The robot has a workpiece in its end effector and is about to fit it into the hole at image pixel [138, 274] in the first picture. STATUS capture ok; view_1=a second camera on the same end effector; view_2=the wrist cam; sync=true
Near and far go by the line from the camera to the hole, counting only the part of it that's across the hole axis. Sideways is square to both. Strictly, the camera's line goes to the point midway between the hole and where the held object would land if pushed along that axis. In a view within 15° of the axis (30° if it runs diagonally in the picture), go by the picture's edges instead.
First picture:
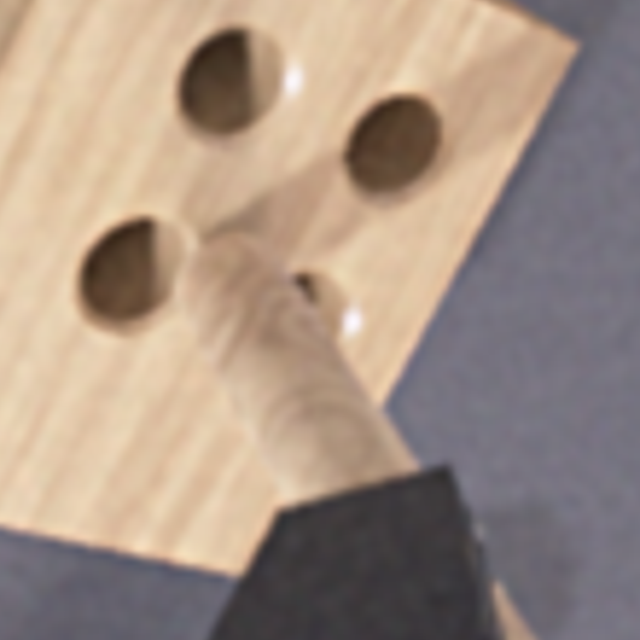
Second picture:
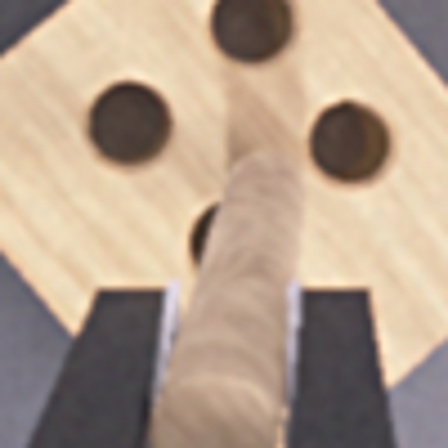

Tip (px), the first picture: [228, 282]
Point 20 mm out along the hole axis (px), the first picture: [267, 411]
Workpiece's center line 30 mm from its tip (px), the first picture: [347, 477]
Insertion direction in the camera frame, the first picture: [-0.55, -0.42, 0.72]
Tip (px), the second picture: [267, 189]
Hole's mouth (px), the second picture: [231, 243]
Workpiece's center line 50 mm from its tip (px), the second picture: [232, 353]
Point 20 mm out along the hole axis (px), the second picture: [254, 263]
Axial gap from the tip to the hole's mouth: 2 mm
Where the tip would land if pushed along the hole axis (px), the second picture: [265, 187]
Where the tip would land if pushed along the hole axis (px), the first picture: [217, 270]
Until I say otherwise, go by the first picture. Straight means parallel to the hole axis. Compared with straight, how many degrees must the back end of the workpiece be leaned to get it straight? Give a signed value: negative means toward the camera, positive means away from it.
+12°
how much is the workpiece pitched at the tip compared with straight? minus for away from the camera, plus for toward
-12°
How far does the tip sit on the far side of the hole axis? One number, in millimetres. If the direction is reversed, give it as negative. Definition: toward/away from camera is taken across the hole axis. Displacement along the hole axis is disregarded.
+5
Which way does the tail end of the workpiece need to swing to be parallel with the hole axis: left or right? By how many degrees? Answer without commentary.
Right, 6°
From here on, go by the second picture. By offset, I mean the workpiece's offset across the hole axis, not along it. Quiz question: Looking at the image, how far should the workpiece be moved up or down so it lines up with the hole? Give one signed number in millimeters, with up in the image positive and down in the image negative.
-5 mm
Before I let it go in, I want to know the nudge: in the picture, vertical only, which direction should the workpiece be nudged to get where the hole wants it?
Down
